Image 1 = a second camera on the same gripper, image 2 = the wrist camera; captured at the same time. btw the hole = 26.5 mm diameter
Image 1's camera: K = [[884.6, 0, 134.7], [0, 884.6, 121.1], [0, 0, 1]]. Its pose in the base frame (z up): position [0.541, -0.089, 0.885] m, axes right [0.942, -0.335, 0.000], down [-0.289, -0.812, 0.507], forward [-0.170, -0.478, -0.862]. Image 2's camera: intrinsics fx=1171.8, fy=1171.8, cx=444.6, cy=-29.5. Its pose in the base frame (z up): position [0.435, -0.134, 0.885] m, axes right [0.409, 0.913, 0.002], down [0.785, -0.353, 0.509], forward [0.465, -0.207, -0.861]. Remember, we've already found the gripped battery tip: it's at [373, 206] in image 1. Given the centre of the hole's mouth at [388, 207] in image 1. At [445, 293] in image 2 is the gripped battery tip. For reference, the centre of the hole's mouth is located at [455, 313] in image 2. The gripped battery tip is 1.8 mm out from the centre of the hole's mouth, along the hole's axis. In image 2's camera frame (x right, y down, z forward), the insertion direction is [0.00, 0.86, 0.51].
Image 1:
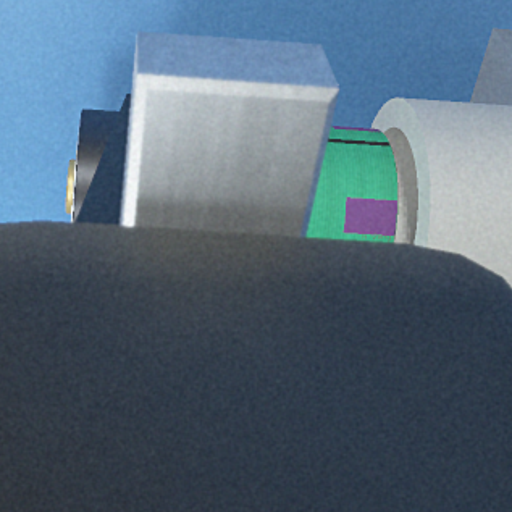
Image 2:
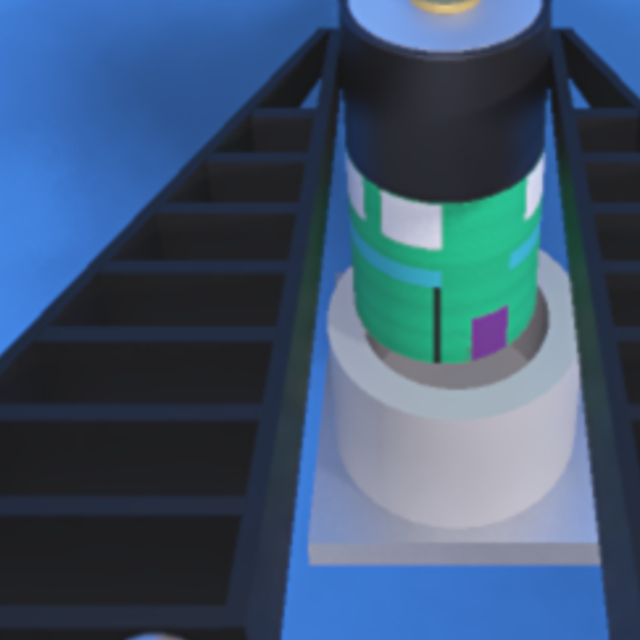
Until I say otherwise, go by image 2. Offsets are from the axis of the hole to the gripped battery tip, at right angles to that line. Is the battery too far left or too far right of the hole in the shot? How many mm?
Left, 2 mm
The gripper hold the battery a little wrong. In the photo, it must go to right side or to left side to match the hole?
Right side
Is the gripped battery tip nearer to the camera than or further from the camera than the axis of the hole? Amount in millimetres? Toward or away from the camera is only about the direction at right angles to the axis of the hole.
further, 2 mm
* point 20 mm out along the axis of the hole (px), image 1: [268, 199]
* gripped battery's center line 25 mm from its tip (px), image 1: [225, 196]
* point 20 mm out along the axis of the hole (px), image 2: [456, 206]
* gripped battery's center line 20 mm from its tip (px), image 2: [445, 185]
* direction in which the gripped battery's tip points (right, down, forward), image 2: [0.00, 0.86, 0.51]
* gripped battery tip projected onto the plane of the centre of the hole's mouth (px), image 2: [445, 302]
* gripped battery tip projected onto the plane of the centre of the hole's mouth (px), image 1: [383, 207]
